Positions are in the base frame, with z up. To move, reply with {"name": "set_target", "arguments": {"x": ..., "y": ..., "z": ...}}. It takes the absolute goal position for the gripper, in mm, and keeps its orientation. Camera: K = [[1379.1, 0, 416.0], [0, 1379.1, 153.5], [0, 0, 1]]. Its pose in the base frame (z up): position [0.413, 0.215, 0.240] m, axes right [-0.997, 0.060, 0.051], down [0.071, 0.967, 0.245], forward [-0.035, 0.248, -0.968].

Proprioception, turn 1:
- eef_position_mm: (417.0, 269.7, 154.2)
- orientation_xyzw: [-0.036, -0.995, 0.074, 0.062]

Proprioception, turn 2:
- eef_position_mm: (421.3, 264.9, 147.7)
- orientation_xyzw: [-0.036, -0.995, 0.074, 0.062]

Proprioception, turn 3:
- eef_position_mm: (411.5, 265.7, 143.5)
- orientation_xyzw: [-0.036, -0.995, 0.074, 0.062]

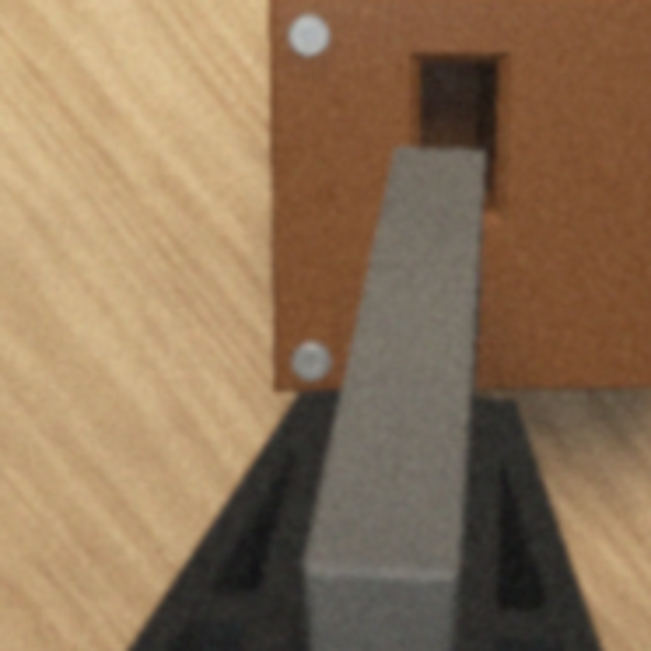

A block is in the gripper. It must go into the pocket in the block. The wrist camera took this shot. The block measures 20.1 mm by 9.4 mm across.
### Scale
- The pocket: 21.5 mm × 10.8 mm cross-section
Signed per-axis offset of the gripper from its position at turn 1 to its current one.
(-5.5, -4.0, -10.7)

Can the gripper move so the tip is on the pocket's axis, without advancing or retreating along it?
{"name": "set_target", "arguments": {"x": 405.8, "y": 266.2, "z": 143.5}}
